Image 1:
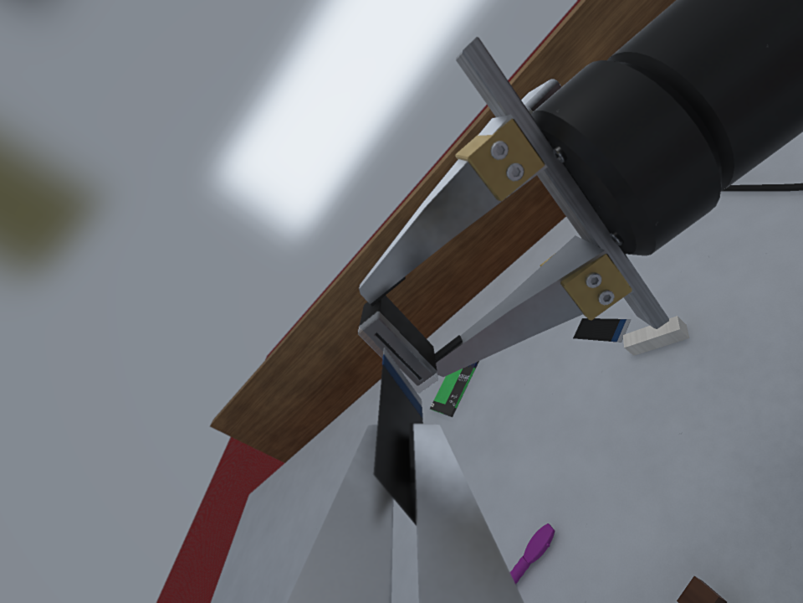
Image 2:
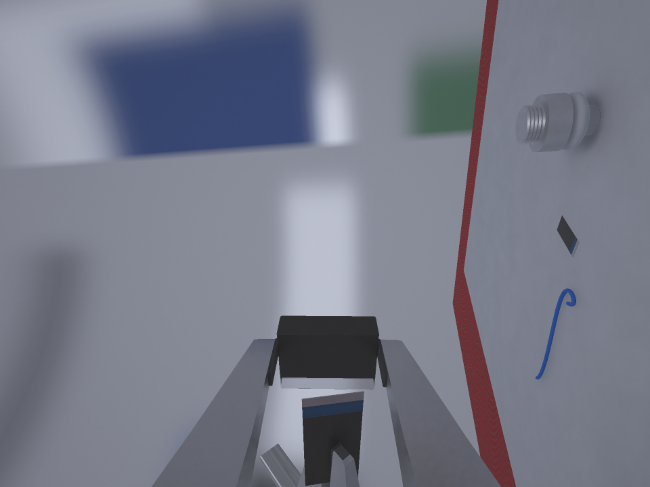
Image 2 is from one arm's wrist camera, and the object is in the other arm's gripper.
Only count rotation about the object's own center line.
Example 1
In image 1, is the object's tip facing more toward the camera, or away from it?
Away
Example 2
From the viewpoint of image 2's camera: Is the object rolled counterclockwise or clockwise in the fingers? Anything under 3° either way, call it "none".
Clockwise
